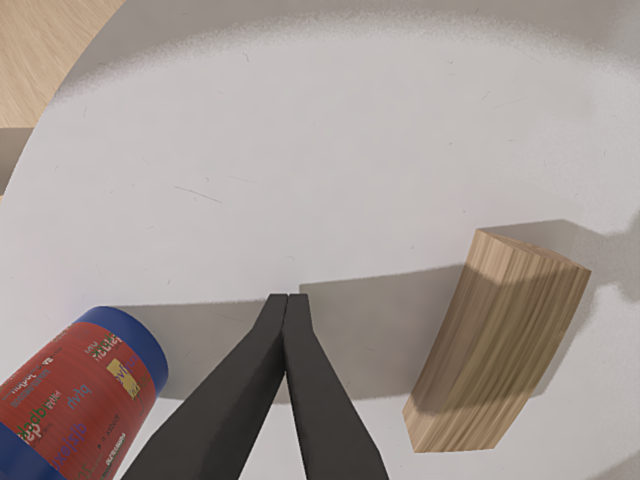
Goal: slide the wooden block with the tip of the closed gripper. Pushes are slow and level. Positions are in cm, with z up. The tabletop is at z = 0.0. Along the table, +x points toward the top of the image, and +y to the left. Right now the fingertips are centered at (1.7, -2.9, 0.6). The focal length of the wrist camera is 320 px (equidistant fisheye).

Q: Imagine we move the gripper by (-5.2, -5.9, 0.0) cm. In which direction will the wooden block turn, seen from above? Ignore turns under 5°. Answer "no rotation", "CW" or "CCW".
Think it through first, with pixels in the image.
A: The push goes from (289, 316) to (430, 412).
In the image, it goes mostly right.
The center of mass is at (492, 354). Projected to the push's height, it's at (485, 346).
The push's line passes below the center of mass.
Pushing right, below the center of mass, turns it counterclockwise.
Answer: CCW
